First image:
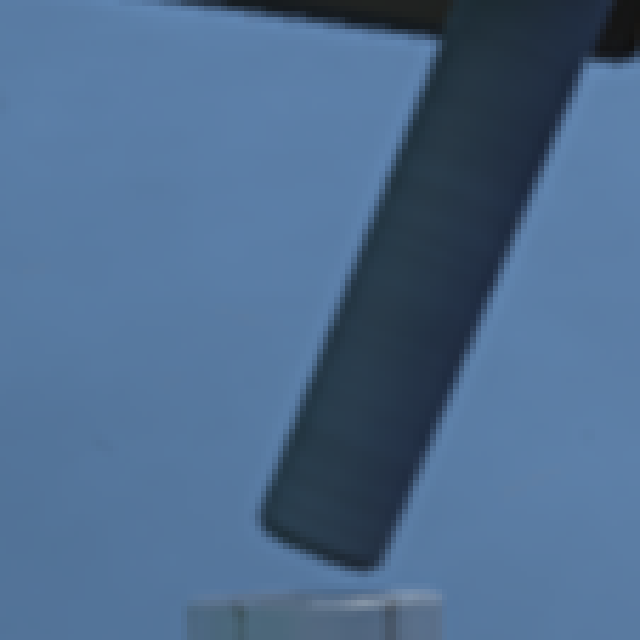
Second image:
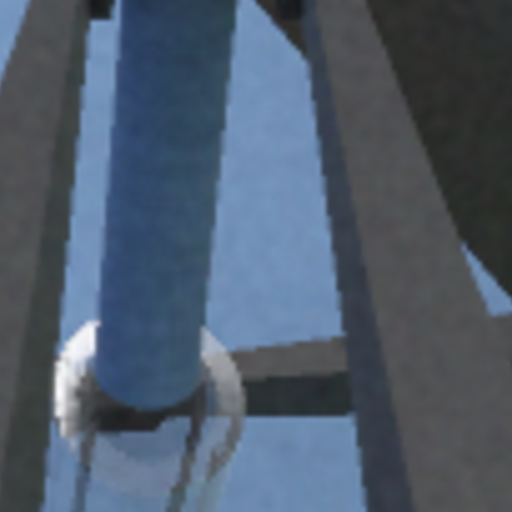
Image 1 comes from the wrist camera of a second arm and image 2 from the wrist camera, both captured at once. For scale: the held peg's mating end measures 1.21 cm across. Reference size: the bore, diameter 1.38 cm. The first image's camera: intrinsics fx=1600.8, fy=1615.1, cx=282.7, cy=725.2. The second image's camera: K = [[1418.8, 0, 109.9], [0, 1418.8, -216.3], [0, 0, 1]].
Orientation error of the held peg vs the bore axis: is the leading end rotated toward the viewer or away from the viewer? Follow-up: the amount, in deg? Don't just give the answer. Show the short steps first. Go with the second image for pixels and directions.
If it were straight, the held peg would be seen about 27° from end-on
It's seen about 50° from end-on
Its rear end leans 50 - 27 = 23° away from the viewer, so its leading end points toward the viewer
Final answer: toward, 23 deg
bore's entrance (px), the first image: [314, 596]
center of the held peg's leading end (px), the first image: [315, 551]
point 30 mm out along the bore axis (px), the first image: [308, 246]
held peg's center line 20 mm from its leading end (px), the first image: [400, 335]
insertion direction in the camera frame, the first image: [0.02, 0.99, 0.13]
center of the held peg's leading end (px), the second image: [145, 378]
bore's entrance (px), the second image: [148, 394]
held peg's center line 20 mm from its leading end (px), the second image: [159, 227]
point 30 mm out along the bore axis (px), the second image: [175, 254]
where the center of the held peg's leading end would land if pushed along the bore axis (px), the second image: [142, 394]
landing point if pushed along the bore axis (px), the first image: [315, 596]
